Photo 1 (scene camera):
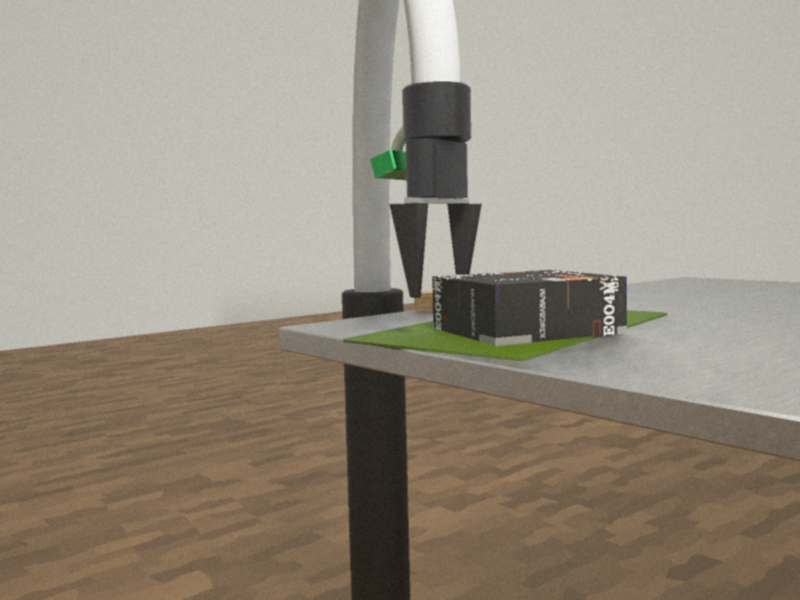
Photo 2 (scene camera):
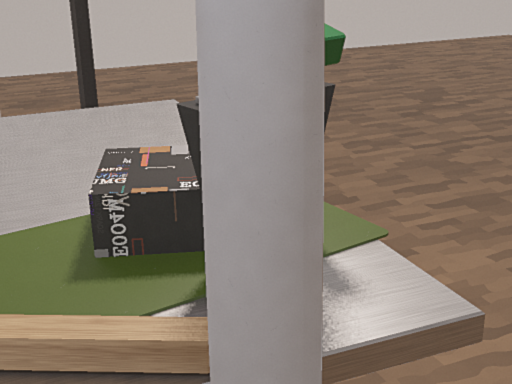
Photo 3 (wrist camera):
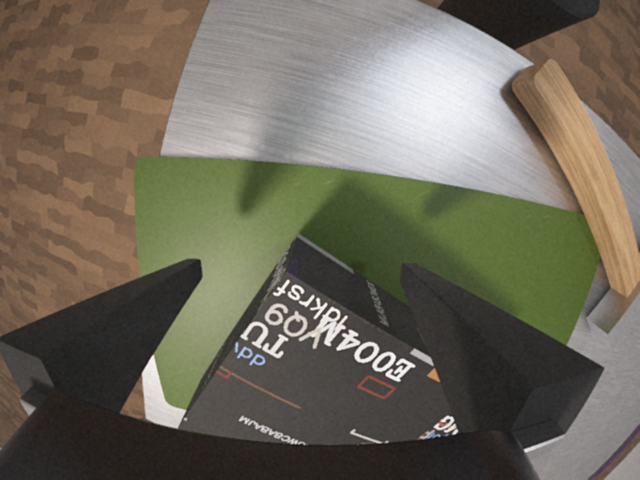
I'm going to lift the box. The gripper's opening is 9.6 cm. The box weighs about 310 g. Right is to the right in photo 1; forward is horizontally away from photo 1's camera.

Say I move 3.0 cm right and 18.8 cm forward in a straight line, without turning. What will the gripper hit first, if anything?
Nothing
